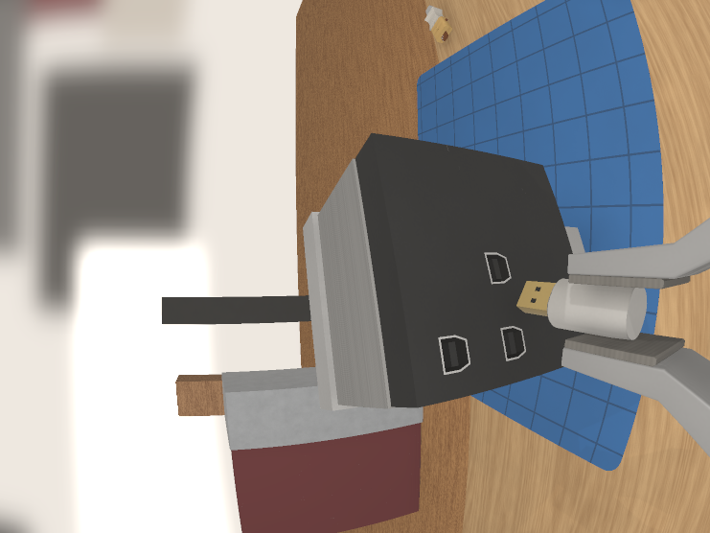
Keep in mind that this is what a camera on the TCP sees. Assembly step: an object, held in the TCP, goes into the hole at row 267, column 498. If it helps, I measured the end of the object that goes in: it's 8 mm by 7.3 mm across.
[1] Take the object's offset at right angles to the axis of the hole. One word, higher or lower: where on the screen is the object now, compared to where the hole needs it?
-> lower
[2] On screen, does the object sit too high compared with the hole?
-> No
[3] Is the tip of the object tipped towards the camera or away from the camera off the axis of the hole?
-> away
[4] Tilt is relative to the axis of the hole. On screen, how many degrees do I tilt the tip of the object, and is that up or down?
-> 20°, down
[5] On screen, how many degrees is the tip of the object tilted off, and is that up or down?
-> 20°, up
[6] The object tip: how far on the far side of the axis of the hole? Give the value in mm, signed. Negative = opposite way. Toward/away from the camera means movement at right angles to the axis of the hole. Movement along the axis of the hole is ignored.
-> 1.2
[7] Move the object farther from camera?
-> No
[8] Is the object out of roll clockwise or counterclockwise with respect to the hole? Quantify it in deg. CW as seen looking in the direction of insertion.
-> clockwise, 31°
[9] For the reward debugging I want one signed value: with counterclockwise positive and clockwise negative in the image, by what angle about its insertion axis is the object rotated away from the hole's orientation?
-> -31°
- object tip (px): (527, 298)
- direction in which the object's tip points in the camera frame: [-0.32, 0.02, 0.95]
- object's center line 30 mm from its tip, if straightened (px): (612, 264)
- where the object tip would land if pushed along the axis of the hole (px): (515, 303)
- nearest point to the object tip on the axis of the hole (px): (510, 262)
